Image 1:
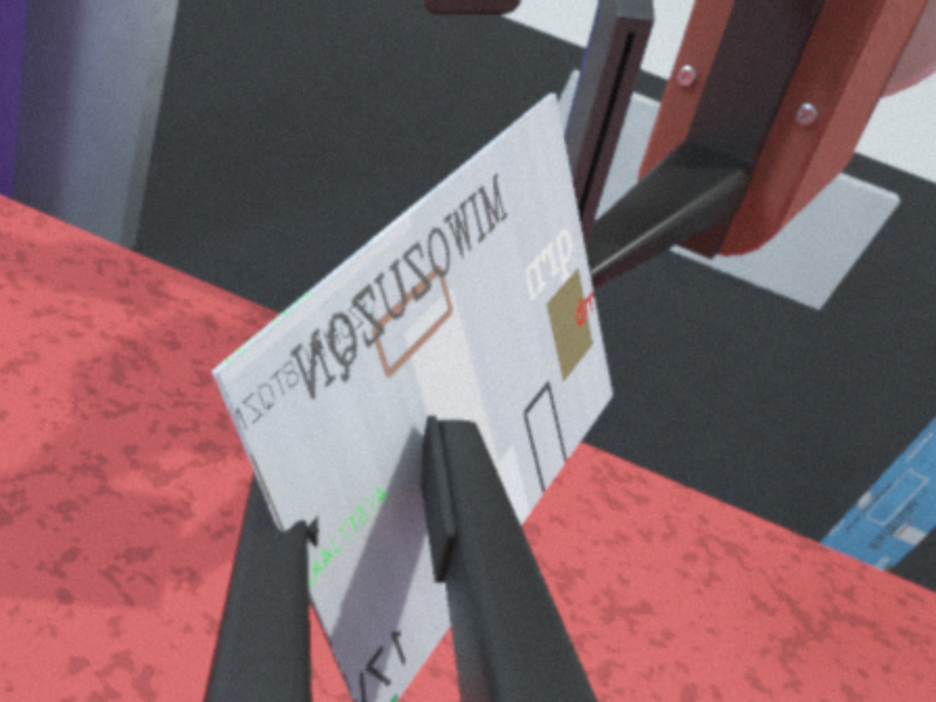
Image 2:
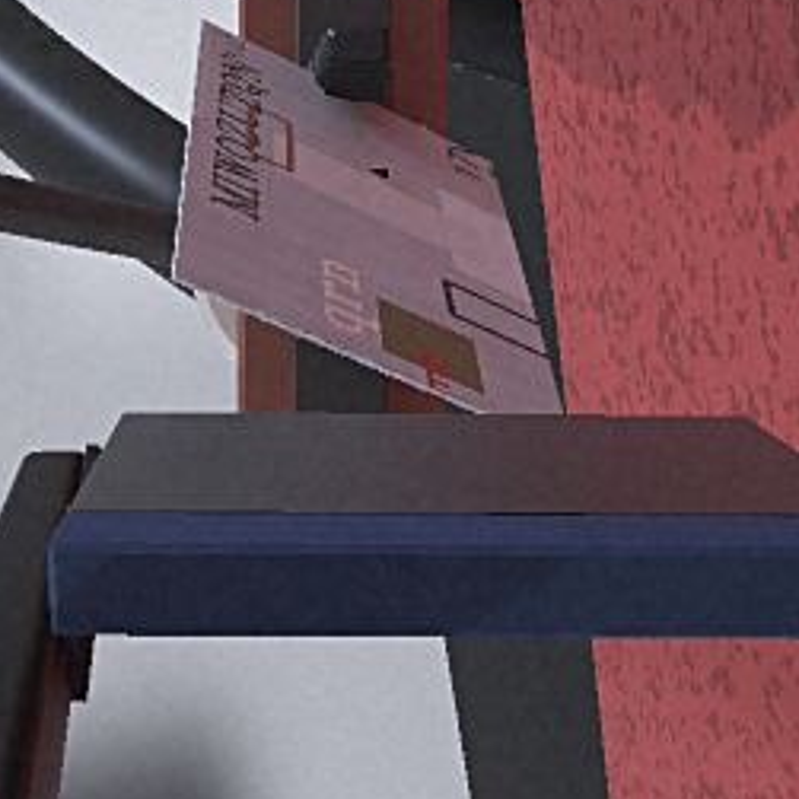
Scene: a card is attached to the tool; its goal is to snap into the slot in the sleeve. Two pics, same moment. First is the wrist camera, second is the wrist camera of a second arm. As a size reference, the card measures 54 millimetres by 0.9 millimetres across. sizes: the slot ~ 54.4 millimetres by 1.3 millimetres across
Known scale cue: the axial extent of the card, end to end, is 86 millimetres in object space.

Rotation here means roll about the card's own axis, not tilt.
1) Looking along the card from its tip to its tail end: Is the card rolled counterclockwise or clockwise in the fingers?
clockwise

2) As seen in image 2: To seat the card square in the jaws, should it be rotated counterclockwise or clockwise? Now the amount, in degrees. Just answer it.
counterclockwise, 26 degrees

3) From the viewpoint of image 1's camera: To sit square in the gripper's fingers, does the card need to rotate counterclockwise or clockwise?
clockwise

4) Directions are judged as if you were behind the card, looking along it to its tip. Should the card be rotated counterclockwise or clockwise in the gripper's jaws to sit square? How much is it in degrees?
clockwise, 26 degrees
